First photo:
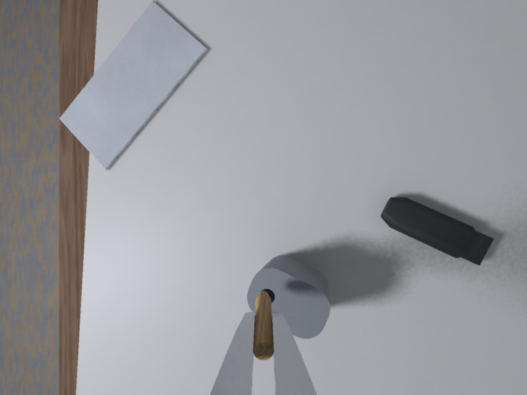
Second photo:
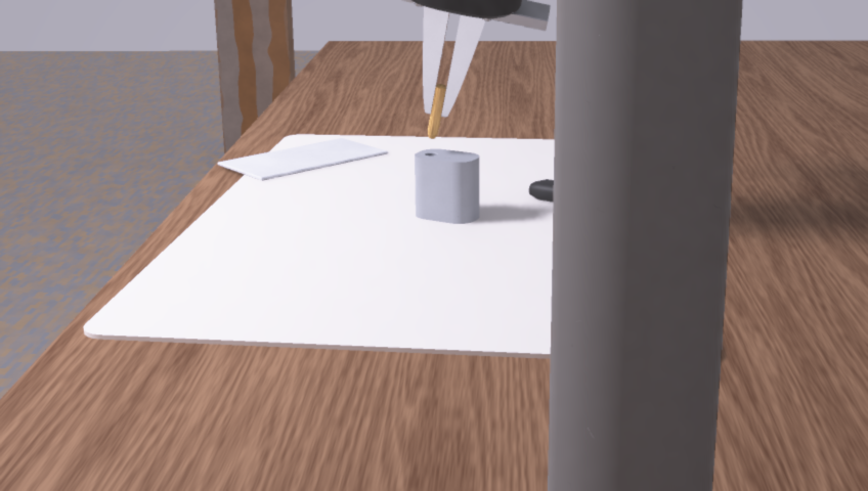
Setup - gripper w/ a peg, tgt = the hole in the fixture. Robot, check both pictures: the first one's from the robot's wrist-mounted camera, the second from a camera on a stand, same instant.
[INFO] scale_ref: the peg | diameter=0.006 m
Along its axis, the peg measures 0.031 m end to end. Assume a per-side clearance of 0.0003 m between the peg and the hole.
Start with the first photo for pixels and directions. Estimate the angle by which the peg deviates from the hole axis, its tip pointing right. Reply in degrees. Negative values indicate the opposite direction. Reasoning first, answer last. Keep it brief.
Tip at [263, 295]
30 mm back along its center line: [263, 348]
If it were straight, that would be at [243, 325]
The difference has a component of 19.3 px right
At about 3.24 px/mm, that's 19.3 / 3.24 = 6.0 mm
Its tail end leans asin(6.0 / 30) = 12° that way, so its tip points left
Answer: -12
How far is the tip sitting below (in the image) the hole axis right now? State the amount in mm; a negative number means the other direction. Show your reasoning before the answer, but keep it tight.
Tip at [263, 295], hole at [267, 296]
Gap along the axis ≈ 8.7 mm
Pushed straight in, it lands at [267, 289]
Its miss has a component of 7.2 px up in the image
Scale that way ≈ 2.33 px/mm
Offset = 7.2 / 2.33 = 3.1 mm
Answer: -3.1
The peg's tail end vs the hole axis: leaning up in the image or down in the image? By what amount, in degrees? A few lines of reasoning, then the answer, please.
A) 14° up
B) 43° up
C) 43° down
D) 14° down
Tip at [263, 295]
30 mm back along its center line: [263, 348]
If it were straight, that would be at [243, 325]
The difference has a component of 24.2 px down in the image
At about 3.39 px/mm, that's 24.2 / 3.39 = 7.1 mm
Its tail end leans asin(7.1 / 30) = 14° that way, so its tip points up in the image
Answer: D
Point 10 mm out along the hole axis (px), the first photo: [262, 304]
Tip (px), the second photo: [431, 137]
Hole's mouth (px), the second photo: [431, 154]
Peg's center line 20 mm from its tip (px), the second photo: [438, 104]
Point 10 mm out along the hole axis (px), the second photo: [431, 136]
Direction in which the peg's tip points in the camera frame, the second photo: [-0.16, 0.82, 0.55]
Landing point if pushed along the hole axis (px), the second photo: [432, 152]
